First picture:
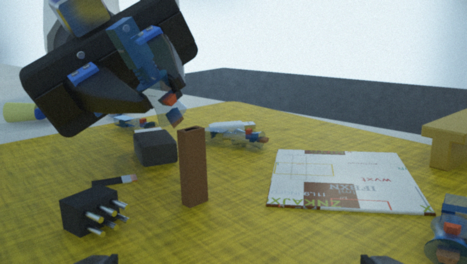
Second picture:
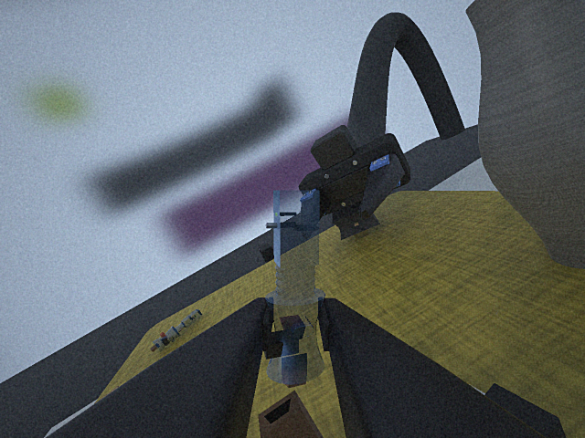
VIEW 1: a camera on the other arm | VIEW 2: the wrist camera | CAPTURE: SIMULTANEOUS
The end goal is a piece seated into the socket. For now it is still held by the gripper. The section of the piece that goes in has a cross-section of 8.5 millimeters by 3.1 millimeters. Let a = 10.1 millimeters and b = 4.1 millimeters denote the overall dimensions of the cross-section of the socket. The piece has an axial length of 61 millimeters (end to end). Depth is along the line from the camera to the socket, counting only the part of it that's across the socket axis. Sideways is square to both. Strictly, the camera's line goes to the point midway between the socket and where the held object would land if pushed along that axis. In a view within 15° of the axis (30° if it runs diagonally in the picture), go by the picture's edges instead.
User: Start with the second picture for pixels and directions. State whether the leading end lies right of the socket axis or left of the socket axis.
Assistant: Right
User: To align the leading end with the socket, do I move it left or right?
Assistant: Left
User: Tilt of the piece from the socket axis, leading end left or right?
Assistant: Left
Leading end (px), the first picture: (177, 123)
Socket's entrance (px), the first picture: (190, 128)
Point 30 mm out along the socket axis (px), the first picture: (187, 76)
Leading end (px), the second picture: (295, 382)
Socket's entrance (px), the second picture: (278, 412)
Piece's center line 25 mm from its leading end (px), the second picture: (295, 307)
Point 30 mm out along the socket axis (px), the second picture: (231, 337)
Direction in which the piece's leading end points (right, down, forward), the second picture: [0.00, 0.99, 0.11]
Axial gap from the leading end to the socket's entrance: 5 mm
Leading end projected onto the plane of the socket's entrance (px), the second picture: (303, 394)
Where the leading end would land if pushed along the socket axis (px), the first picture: (178, 132)
